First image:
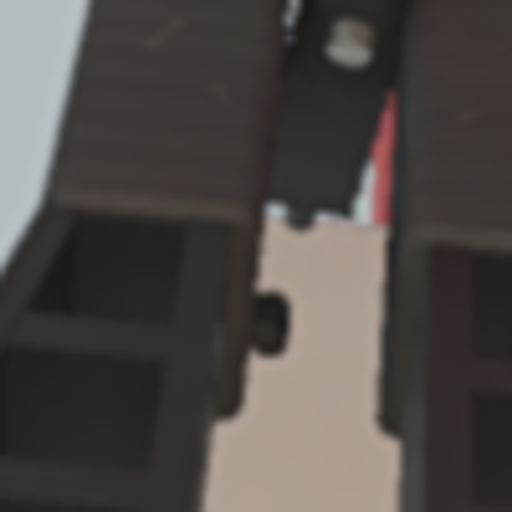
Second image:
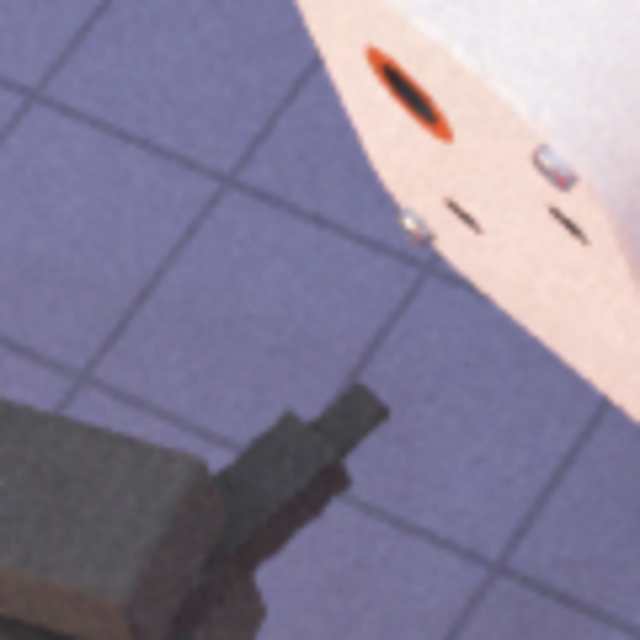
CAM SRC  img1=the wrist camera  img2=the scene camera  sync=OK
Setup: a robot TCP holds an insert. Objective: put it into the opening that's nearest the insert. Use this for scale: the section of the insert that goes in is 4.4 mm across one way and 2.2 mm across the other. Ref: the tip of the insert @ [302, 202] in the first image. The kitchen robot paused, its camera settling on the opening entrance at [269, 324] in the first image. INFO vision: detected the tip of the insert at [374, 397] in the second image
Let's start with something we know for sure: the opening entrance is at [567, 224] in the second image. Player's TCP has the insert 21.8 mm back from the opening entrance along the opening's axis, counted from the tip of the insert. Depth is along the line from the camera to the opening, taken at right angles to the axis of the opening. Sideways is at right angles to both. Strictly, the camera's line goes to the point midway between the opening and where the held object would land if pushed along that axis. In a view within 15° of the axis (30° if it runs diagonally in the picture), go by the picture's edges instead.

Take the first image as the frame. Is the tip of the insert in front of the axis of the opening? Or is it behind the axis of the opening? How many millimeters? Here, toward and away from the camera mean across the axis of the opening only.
In front, 0.3 mm
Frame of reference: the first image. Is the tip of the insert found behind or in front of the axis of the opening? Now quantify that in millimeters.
In front, 0.3 mm
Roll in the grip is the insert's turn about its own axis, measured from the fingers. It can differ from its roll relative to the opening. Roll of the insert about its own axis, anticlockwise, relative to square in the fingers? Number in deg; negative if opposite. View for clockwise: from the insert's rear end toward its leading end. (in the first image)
-3.6
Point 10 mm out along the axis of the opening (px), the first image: [284, 269]
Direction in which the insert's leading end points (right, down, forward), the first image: [-0.15, 0.53, 0.83]
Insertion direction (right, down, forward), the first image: [-0.14, 0.53, 0.83]
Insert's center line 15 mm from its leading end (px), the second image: [237, 522]
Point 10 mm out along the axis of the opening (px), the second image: [480, 304]
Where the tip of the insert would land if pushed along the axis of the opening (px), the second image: [565, 222]
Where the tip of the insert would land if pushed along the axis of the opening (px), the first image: [269, 327]
